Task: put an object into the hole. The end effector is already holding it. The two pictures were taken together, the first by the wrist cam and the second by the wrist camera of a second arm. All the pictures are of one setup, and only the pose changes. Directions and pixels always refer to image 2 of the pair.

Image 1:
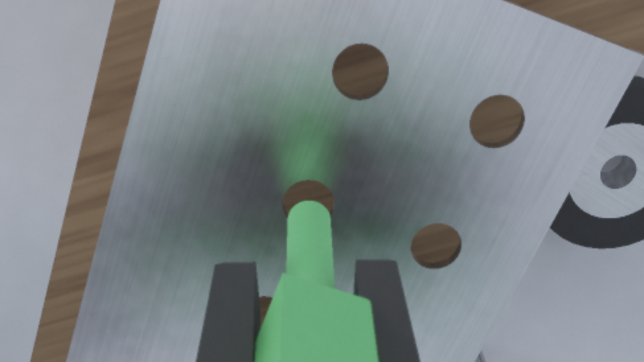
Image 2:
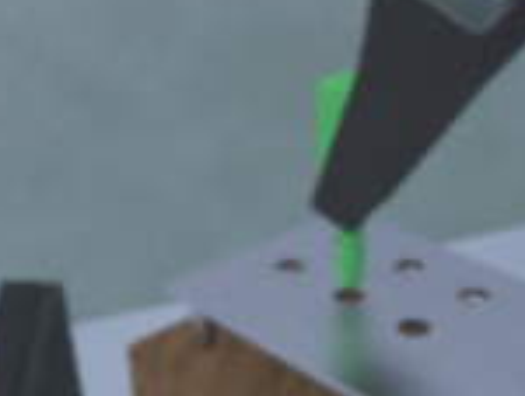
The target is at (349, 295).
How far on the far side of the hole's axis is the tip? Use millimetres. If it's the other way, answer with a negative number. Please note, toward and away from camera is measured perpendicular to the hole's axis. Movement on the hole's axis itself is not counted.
-0.2
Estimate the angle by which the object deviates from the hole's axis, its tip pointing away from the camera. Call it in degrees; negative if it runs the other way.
0.3
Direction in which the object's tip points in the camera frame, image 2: [0.02, 0.86, 0.51]

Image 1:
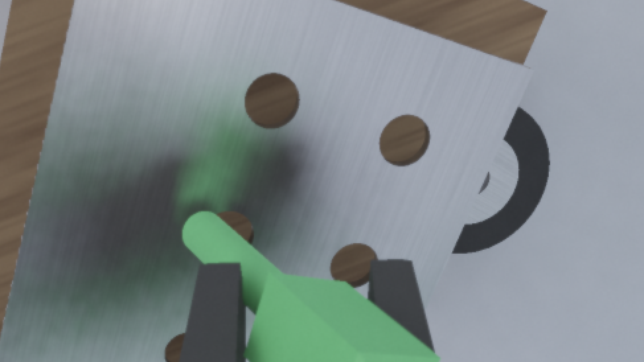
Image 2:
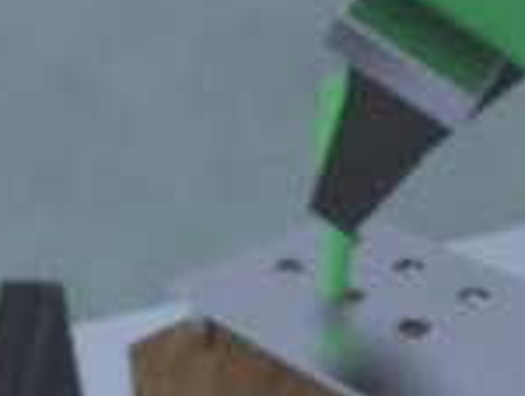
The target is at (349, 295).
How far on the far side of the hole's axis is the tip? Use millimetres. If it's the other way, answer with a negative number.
-2.3
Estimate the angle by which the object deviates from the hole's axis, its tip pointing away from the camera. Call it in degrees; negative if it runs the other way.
-14.2
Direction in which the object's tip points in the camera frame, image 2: [-0.10, 0.95, 0.28]

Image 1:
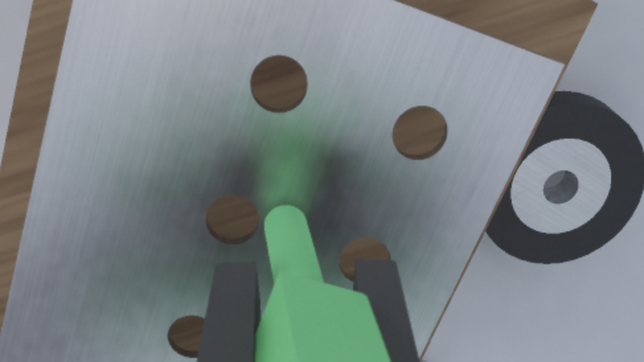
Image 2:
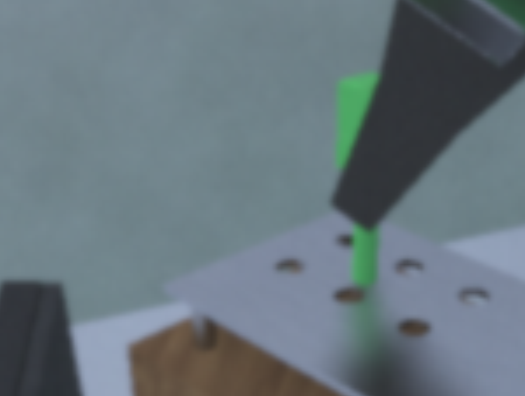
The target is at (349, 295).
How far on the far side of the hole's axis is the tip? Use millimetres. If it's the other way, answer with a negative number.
5.6
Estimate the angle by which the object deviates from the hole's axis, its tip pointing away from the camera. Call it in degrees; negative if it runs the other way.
-3.2
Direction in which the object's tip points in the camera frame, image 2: [-0.01, 0.89, 0.46]

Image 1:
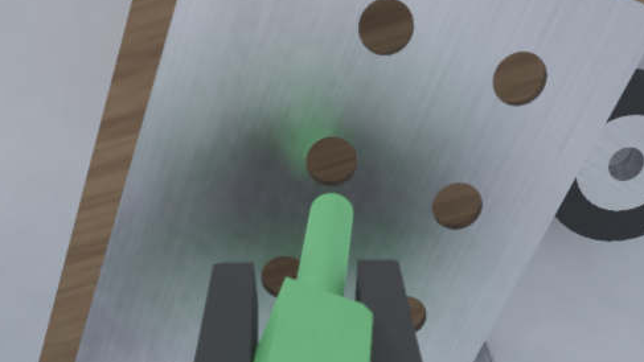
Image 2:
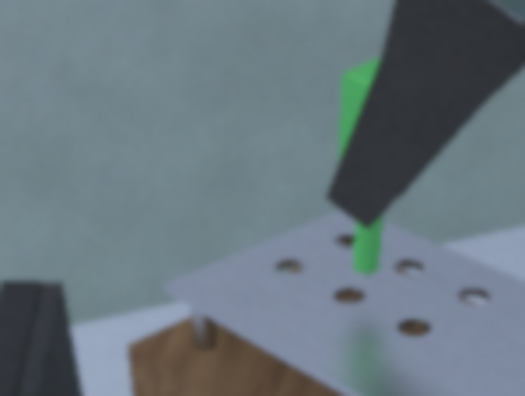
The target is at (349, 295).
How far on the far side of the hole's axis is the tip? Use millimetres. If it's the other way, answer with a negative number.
-1.6
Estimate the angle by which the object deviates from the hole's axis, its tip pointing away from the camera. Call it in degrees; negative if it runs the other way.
7.6
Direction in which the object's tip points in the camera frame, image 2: [-0.01, 0.78, 0.62]

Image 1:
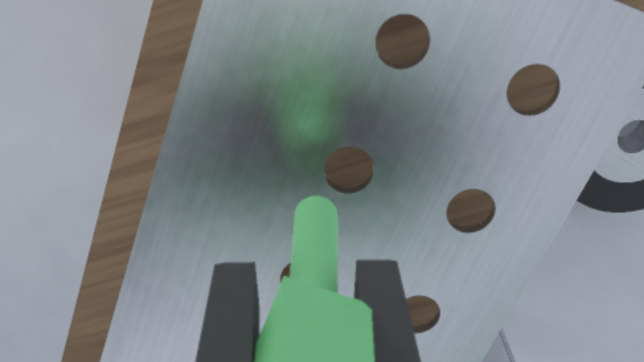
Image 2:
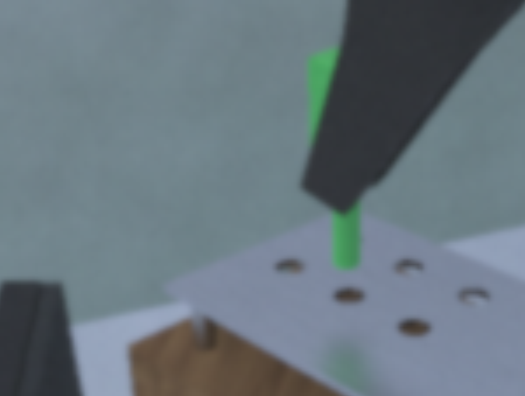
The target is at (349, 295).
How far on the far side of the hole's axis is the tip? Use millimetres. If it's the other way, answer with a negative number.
-4.6
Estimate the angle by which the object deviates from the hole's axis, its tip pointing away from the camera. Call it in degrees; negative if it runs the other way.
2.0
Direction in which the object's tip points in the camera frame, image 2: [0.03, 0.84, 0.54]
